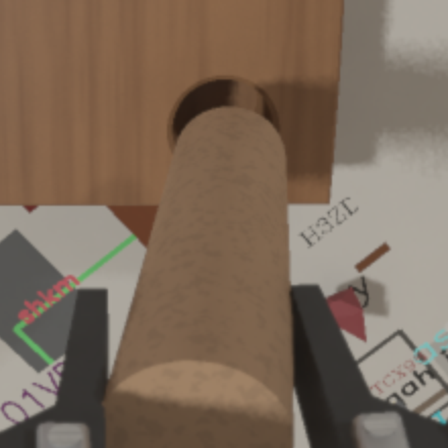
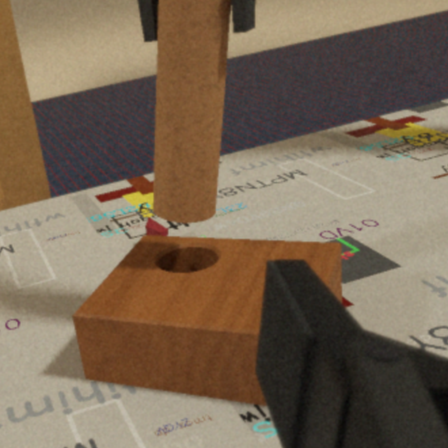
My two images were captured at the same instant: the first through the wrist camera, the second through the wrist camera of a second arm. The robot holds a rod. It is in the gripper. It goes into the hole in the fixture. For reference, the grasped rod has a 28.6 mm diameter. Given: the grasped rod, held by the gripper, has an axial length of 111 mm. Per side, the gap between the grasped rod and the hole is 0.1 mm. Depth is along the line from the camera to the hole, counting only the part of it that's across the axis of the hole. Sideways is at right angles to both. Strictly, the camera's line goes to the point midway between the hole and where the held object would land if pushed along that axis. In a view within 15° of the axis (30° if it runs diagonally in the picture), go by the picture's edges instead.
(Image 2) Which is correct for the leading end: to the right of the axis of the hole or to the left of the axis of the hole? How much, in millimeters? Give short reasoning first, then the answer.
Leading end at (184, 210), hole at (187, 257)
Gap along the axis ≈ 24.1 mm
Pushed straight in, it lands at (189, 257)
Its miss has a component of 2.2 px to the right
Scale that way ≈ 2.13 px/mm
Offset = 2.2 / 2.13 = 1.0 mm
Answer: Right, 1.0 mm
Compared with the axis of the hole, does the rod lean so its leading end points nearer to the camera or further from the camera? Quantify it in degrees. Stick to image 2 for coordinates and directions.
Further, 2°
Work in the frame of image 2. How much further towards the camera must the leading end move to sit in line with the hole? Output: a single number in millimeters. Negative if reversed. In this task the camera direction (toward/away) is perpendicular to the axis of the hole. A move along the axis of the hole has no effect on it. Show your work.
Image 2: leading end at (184, 210), hole at (187, 257)
Image 1: leading end at (229, 160), hole at (223, 130)
Let g be the gap along the axis, d the offset away from image 2's camera, and s the offset to the right in image 2
s ≈ 1.0 mm
In image 2 it looks 21.6 mm out along the axis: 0.9 g + 0.44 d = 21.6
In image 1 it looks 7.7 mm out along the axis: 0.33 g + 0.95 d + 0.02 s = 7.7
Solving: g = 24.1 mm, d = -0.3 mm
Answer: -0.3
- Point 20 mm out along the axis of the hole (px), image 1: (232, 154)
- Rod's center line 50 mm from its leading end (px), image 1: (219, 249)
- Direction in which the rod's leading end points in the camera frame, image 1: [0.15, -0.34, 0.93]
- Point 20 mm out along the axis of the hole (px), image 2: (182, 218)
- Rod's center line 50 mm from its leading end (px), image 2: (189, 101)
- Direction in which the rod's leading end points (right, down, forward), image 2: [0.01, 0.88, 0.47]
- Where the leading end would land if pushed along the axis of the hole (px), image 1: (219, 130)
